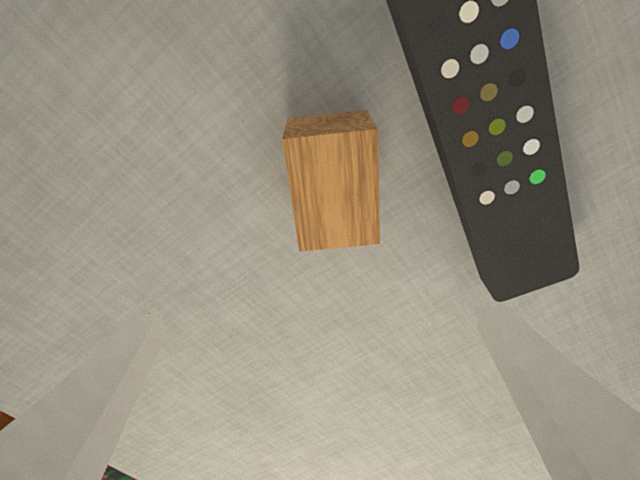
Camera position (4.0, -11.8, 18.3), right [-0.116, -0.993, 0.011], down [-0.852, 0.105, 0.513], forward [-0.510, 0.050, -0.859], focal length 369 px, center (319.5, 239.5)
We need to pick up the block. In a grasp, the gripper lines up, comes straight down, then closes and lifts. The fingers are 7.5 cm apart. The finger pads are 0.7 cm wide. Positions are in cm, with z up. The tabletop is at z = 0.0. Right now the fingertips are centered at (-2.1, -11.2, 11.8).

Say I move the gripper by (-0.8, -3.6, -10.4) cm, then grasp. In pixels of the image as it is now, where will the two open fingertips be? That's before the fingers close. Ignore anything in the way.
(316, 177) and (471, 174)

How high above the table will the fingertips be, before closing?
1.4 cm

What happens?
A finger hits the block on the way in.

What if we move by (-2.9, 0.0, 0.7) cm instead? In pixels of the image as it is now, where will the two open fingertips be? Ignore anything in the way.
(190, 425) and (478, 419)

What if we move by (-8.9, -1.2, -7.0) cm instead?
(289, 351) and (433, 348)

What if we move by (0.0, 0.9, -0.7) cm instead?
(138, 307) and (433, 301)

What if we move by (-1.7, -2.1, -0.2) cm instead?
(265, 356) and (550, 350)

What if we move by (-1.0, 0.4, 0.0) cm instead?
(161, 352) and (460, 346)

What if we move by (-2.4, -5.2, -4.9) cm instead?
(364, 264) and (563, 260)

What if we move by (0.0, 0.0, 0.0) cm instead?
(162, 323) and (479, 316)

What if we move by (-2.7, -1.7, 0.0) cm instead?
(255, 391) and (531, 385)
